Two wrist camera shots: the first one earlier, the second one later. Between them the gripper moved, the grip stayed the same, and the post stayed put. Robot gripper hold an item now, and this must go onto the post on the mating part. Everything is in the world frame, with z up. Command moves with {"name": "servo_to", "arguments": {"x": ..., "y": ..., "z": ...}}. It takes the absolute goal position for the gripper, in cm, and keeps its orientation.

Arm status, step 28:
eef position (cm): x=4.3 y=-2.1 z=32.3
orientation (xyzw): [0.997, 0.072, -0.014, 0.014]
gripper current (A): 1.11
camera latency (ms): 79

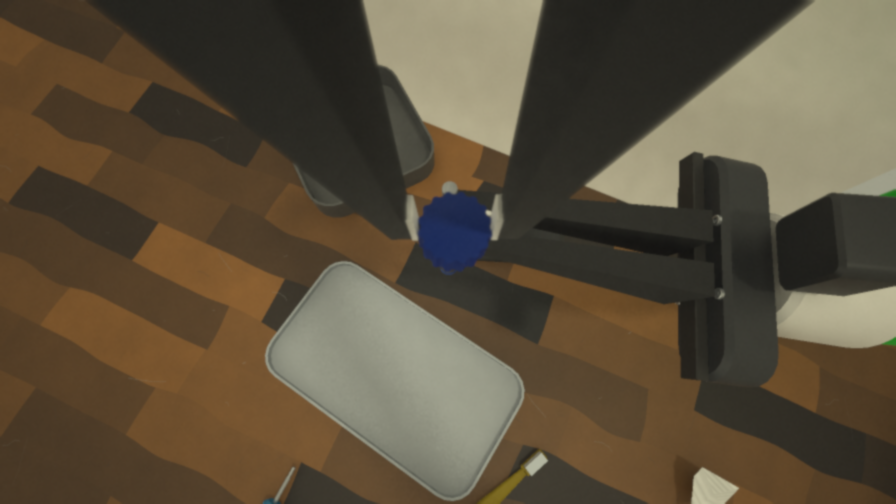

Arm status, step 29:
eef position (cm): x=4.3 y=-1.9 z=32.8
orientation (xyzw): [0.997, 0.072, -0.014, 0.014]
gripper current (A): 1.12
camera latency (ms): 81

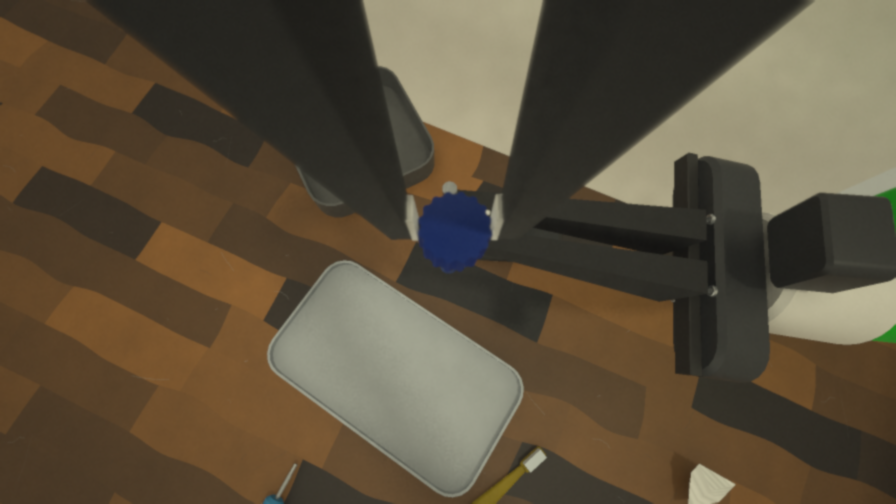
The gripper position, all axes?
x=4.3 y=-1.9 z=32.8
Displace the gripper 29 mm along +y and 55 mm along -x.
{"name": "servo_to", "arguments": {"x": -1.2, "y": 1.0, "z": 32.8}}
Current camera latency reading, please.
81 ms
